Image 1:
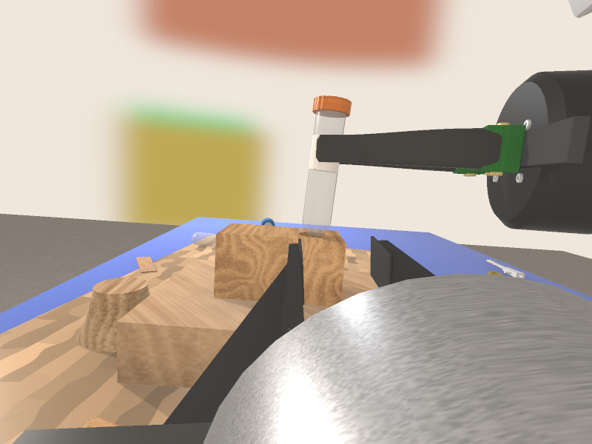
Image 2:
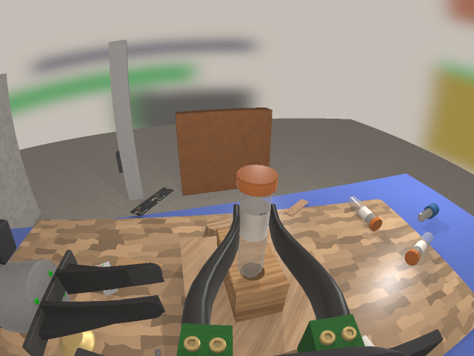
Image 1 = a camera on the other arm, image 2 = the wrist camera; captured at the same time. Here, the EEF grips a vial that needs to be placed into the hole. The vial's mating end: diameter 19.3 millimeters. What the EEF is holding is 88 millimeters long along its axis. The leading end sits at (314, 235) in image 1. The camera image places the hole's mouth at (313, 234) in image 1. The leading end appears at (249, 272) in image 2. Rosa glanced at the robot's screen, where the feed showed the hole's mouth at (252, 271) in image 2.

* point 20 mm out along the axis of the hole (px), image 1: (316, 205)
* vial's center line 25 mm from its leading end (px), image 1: (319, 198)
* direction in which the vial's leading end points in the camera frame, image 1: [-0.12, 0.98, 0.15]
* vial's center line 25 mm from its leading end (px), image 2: (251, 251)
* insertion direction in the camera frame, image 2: [-0.01, 0.89, 0.45]
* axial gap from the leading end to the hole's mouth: 0.0002 m
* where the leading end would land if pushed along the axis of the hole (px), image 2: (249, 272)
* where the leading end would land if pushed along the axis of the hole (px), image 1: (314, 235)
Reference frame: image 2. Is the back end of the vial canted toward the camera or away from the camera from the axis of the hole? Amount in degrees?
3° toward
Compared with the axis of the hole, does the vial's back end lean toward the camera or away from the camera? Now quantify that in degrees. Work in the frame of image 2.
3° toward
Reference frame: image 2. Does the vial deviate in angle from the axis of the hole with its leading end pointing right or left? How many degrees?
1° left
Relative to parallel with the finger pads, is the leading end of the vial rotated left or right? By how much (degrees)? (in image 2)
1° left
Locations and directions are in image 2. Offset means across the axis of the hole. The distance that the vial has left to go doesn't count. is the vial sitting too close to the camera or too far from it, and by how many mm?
too close to the camera, 1.4 mm
